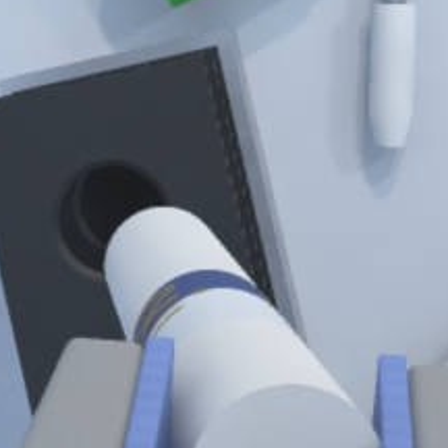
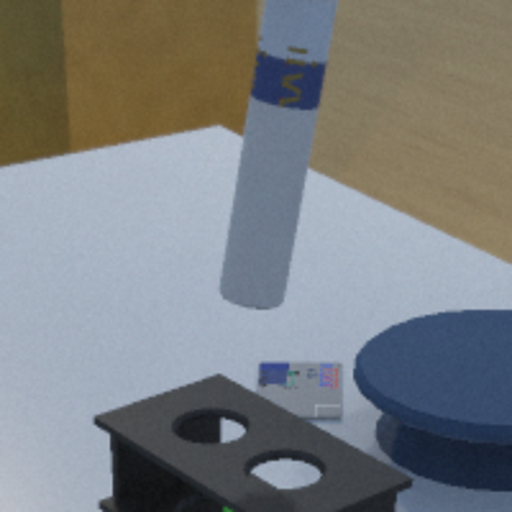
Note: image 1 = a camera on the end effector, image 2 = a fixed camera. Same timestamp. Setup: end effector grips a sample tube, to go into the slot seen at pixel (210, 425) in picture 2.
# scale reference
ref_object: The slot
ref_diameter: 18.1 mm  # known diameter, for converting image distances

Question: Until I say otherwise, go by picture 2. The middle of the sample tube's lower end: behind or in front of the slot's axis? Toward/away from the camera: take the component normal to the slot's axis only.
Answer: behind
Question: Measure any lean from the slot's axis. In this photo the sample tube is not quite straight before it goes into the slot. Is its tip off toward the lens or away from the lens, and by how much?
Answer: Toward the lens, 4°
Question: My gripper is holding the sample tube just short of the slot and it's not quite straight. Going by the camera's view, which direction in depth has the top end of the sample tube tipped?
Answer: Away from the camera
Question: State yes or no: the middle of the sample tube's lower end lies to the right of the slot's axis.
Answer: yes
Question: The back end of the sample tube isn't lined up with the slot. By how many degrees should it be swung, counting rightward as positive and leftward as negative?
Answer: -10°
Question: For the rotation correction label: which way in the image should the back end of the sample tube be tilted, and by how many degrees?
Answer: Left, 10°
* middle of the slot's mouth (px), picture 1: [111, 220]
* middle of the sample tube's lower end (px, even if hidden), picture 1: [162, 263]
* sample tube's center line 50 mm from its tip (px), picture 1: [205, 341]
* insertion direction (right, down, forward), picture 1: [0.04, 0.01, 1.00]
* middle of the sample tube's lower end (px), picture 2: [250, 298]
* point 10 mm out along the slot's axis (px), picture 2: [209, 390]
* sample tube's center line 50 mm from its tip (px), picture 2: [283, 104]
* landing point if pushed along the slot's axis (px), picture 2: [252, 418]
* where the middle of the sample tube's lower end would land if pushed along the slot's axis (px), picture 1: [179, 229]
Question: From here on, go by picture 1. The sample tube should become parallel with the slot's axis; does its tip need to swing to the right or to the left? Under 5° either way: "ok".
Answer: right
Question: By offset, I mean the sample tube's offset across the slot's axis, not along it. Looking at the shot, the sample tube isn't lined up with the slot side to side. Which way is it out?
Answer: Right
